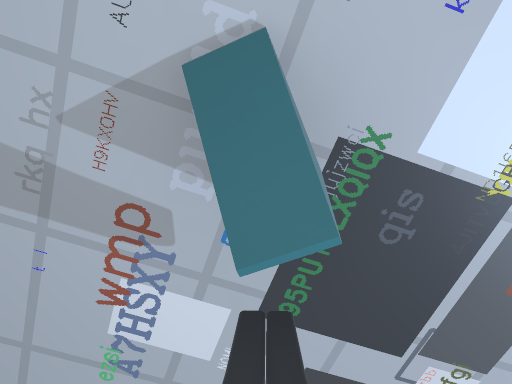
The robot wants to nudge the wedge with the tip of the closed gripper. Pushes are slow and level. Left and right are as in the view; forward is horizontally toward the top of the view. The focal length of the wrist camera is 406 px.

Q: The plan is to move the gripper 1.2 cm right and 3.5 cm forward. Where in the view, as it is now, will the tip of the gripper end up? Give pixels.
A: [317, 219]

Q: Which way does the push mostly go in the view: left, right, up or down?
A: up

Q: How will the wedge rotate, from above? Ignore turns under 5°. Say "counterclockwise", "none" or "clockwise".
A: counterclockwise

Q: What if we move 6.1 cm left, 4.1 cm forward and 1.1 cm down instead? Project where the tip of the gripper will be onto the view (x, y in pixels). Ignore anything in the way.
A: [32, 174]
